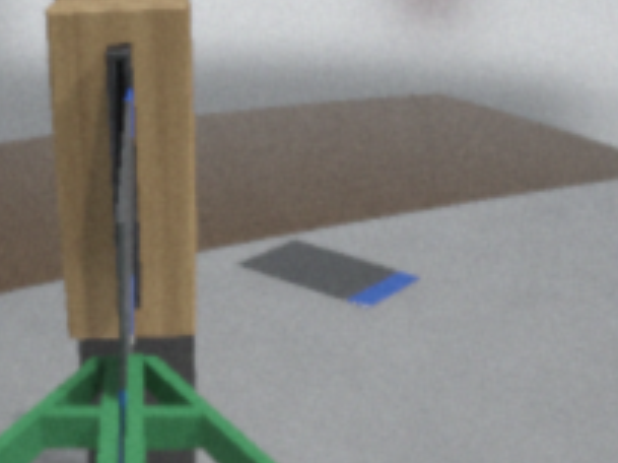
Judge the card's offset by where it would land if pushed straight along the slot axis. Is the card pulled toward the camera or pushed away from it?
pushed
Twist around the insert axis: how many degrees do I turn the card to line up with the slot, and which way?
2°, counterclockwise
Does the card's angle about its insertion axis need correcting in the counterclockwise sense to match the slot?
Yes.
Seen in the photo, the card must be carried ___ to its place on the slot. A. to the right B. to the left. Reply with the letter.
B
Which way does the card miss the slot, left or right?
right
